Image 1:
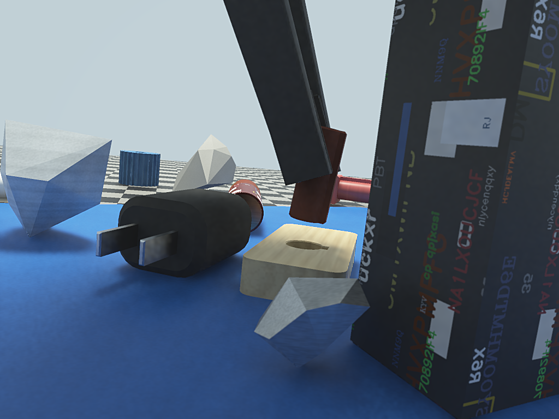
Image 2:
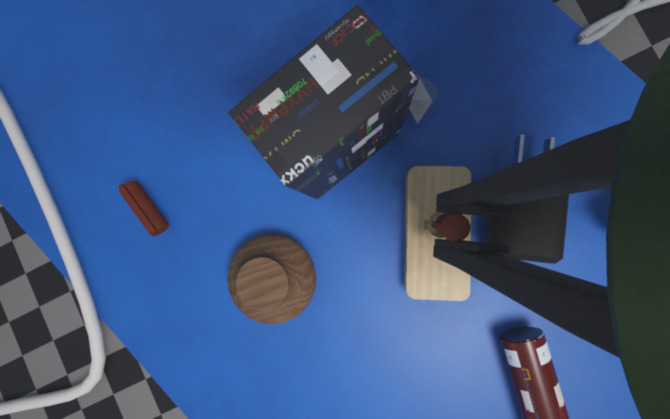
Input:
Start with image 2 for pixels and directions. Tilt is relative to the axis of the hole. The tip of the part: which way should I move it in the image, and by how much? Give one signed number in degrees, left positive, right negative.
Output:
6°

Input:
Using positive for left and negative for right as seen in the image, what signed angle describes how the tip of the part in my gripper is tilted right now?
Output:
-6°

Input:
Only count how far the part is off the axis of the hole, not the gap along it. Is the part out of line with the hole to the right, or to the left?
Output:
right
